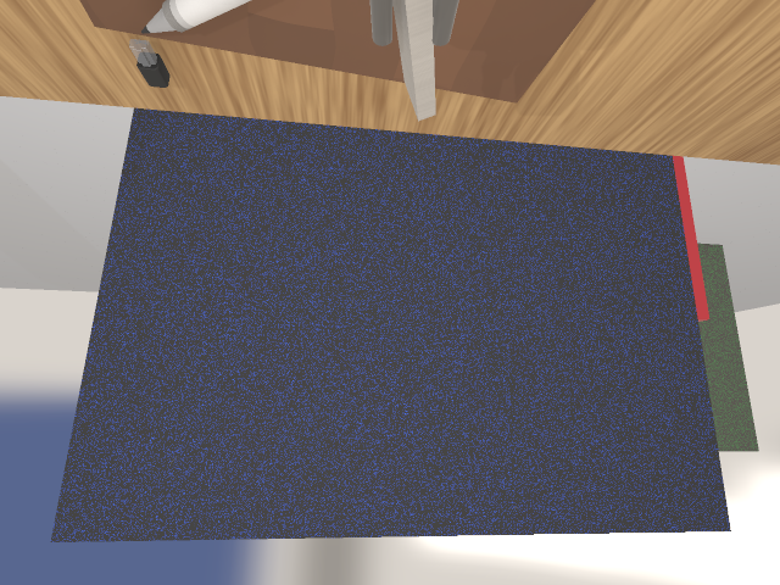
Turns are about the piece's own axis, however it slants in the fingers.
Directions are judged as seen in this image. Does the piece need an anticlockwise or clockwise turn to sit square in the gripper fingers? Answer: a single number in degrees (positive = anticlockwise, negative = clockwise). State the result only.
-17
